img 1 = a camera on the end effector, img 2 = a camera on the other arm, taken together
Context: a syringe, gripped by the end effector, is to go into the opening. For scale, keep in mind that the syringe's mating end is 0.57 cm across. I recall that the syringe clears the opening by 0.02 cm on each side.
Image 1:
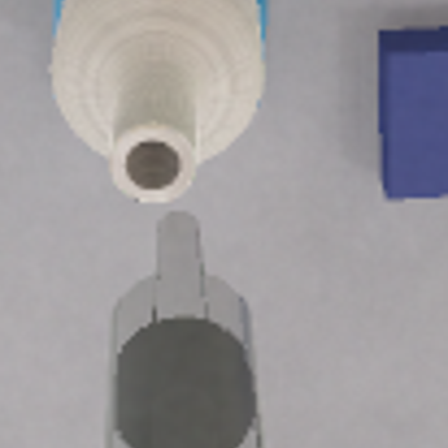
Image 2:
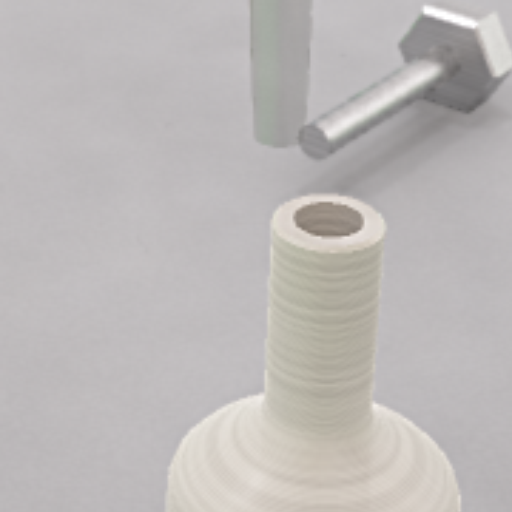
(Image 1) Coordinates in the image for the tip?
(178, 229)

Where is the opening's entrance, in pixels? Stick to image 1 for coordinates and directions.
(152, 165)

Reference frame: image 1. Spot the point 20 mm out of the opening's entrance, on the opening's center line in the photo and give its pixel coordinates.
(148, 246)

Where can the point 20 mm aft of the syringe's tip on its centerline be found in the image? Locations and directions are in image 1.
(181, 324)

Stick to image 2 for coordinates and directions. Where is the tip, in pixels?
(279, 135)

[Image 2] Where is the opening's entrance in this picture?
(328, 219)

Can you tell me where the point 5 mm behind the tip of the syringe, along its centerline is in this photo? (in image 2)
(280, 84)

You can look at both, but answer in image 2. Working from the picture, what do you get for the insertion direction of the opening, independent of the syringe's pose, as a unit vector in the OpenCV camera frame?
[0.02, 0.89, 0.45]

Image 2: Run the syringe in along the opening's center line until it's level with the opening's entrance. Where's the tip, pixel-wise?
(276, 199)

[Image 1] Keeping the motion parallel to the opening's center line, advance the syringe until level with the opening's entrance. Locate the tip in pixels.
(178, 203)

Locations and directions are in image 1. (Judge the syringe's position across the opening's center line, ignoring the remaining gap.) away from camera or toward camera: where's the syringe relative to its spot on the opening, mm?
away from camera, 4.7 mm

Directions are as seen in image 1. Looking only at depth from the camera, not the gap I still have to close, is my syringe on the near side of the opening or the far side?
It's on the far side.

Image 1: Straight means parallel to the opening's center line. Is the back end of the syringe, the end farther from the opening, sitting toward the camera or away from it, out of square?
Away from it

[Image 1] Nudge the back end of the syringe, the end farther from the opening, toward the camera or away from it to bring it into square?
Toward the camera

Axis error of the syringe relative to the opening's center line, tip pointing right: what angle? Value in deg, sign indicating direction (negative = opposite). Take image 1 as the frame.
-1

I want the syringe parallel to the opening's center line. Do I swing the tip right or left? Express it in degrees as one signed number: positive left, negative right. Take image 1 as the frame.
-1

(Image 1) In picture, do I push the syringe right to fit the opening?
No

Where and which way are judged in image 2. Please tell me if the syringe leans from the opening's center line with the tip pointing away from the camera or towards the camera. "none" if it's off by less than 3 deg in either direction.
none
